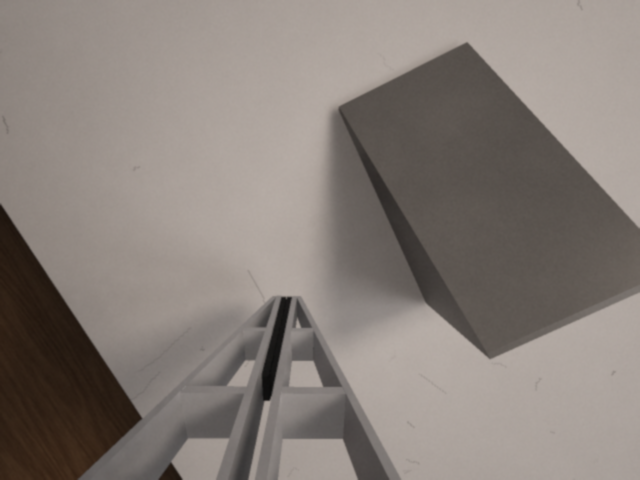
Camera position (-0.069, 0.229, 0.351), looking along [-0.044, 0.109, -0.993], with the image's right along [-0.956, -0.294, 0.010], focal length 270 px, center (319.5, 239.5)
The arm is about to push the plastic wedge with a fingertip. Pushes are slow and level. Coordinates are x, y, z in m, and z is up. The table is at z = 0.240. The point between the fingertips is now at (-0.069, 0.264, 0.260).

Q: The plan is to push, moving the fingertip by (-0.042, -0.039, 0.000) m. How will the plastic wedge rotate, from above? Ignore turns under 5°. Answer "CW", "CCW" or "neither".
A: neither
